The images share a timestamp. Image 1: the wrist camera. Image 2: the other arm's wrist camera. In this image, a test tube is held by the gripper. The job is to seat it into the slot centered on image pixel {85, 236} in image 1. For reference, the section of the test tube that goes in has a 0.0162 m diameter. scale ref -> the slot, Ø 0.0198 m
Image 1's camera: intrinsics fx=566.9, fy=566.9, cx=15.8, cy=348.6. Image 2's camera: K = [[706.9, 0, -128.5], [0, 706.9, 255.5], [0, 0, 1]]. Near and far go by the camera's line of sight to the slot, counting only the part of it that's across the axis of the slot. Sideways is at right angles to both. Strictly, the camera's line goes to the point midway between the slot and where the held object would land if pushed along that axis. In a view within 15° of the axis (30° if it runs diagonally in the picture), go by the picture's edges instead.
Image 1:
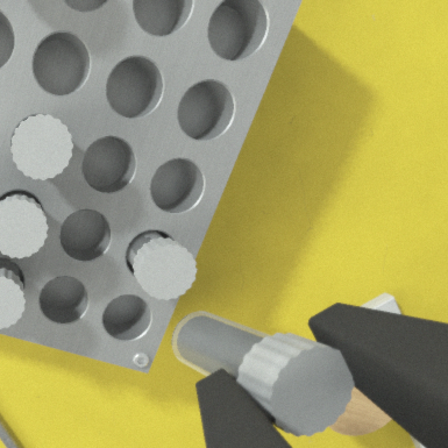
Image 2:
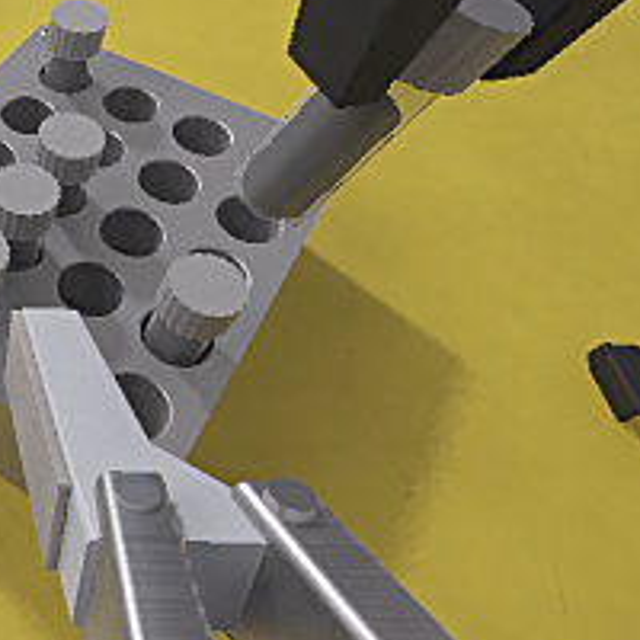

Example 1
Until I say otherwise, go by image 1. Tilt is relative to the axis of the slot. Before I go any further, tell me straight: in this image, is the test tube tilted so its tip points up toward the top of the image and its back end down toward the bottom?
No
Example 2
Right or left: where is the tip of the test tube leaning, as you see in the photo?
left
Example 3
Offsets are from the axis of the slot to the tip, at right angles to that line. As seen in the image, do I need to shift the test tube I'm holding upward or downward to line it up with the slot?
upward
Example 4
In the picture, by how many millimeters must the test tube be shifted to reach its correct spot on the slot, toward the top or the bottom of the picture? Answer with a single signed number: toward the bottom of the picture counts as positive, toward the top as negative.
-16 mm
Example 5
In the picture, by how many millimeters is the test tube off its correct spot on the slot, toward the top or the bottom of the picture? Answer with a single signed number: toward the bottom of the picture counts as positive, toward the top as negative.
+16 mm
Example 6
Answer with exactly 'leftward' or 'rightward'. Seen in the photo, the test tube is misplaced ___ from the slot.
rightward
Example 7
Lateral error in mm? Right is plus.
25 mm
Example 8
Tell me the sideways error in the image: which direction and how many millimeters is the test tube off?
Right, 25 mm
